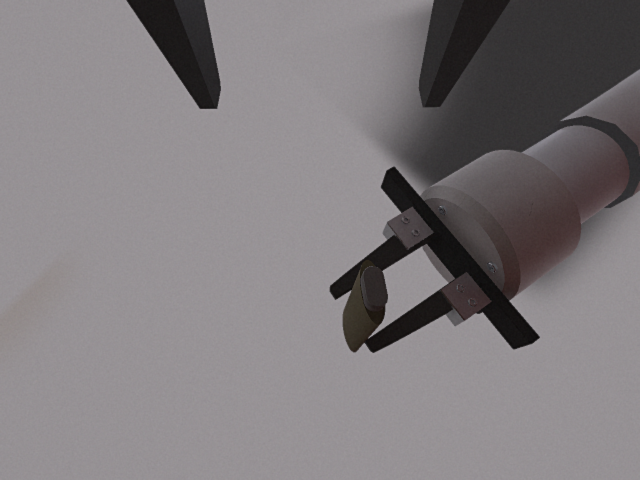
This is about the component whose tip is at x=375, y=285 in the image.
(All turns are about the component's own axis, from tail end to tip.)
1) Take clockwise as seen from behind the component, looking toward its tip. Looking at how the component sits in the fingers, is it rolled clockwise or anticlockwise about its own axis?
Anticlockwise
